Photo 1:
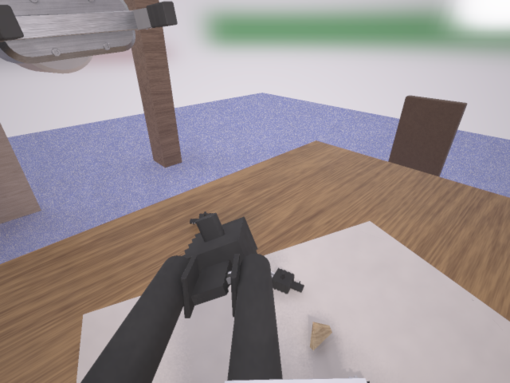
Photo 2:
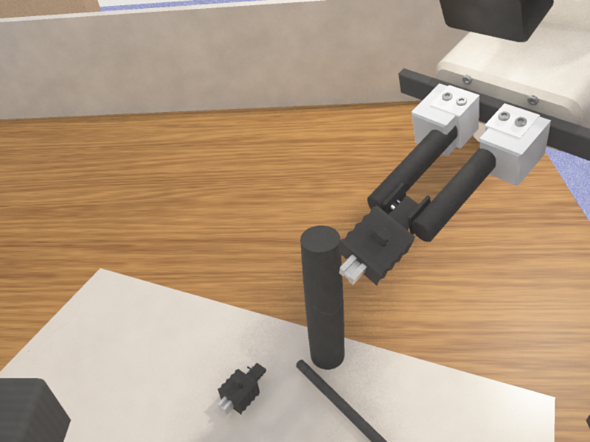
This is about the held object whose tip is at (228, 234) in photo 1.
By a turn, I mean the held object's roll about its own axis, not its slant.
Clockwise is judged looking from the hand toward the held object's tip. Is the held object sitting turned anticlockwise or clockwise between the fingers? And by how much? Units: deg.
20° anticlockwise
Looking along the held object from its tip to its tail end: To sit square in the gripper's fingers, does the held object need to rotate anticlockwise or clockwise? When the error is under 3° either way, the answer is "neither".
Anticlockwise
